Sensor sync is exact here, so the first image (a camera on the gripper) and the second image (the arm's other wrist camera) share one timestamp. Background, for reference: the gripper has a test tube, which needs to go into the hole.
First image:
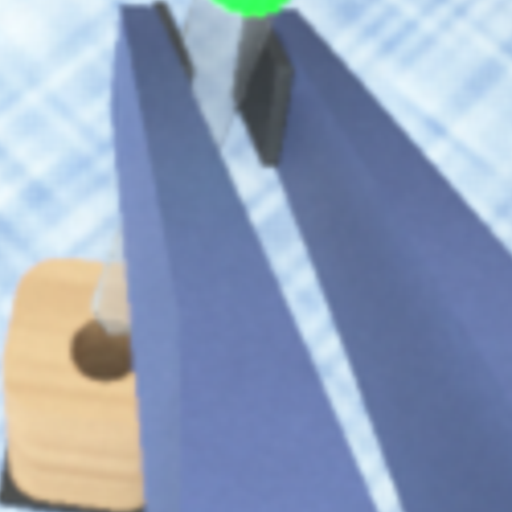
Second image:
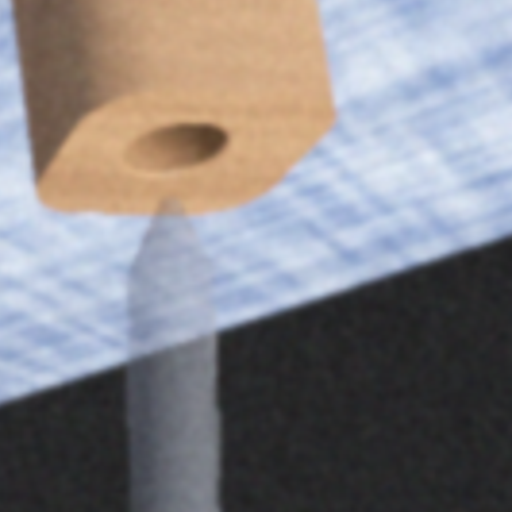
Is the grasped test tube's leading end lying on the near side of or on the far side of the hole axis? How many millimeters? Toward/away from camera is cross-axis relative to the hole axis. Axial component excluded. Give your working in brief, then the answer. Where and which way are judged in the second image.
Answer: The second image: tip at (170, 202), hole at (174, 150)
The first image: tip at (113, 327), hole at (106, 348)
Let g be the gap along the axis, d the offset away from the second image's camera, and s the offset to the right in the second image
s ≈ -1.2 mm
In the second image it looks 5.1 mm out along the axis: 0.9 g + 0.44 d = 5.1
In the first image it looks 3.2 mm out along the axis: 0.38 g + 0.85 d - 0.37 s = 3.2
Solving: g = 5.2 mm, d = 0.9 mm
So: far side, 0.9 mm
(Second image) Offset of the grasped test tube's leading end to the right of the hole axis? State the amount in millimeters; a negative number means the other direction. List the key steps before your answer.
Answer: Tip at (170, 202), hole at (174, 150)
Gap along the axis ≈ 5.2 mm
Pushed straight in, it lands at (163, 156)
Its miss has a component of 12.2 px left
Scale that way ≈ 9.88 px/mm
Offset = 12.2 / 9.88 = 1.2 mm
So: -1.2
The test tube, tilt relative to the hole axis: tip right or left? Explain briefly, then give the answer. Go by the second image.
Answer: Tip at (170, 202)
30 mm back along its center line: (173, 479)
If it were straight, that would be at (209, 478)
The difference has a component of 35.7 px left
At about 10.21 px/mm, that's 35.7 / 10.21 = 3.5 mm
Its back end leans asin(3.5 / 30) = 7° that way, so its tip points right
So: right
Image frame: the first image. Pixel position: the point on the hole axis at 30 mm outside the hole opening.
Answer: (112, 265)
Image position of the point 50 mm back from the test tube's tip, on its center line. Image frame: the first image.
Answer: (176, 163)
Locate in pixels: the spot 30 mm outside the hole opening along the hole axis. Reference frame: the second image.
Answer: (214, 424)
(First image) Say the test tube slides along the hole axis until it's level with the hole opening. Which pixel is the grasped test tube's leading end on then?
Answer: (112, 340)
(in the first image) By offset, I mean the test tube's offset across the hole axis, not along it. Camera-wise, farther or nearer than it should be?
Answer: Farther
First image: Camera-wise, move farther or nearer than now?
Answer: Nearer
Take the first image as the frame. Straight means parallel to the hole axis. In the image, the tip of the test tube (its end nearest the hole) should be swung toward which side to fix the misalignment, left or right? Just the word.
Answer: right
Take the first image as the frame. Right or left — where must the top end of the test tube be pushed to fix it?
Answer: It must be pushed to the left.
